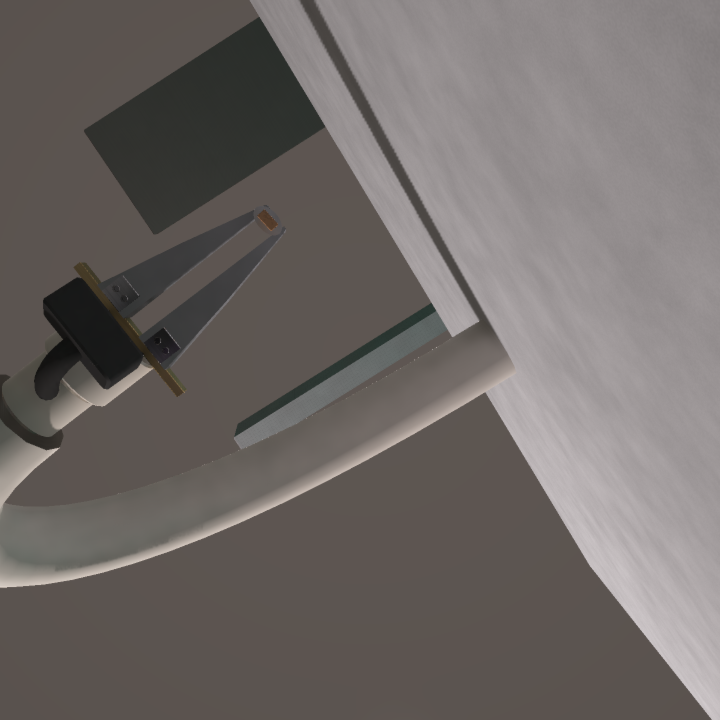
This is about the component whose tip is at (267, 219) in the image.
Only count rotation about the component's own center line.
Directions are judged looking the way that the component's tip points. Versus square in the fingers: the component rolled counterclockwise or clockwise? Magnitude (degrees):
6 degrees clockwise
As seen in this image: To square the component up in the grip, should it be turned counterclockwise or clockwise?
Clockwise
